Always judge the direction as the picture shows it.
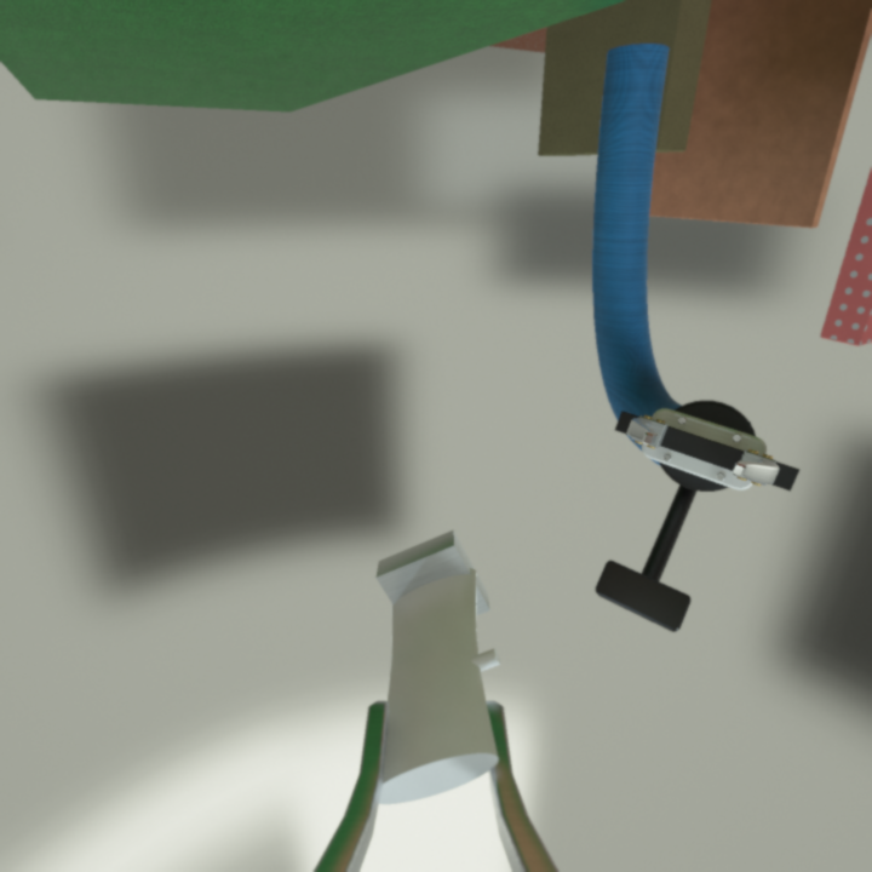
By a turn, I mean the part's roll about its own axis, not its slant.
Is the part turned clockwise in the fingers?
no
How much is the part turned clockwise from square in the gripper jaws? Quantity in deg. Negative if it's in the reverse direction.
-26
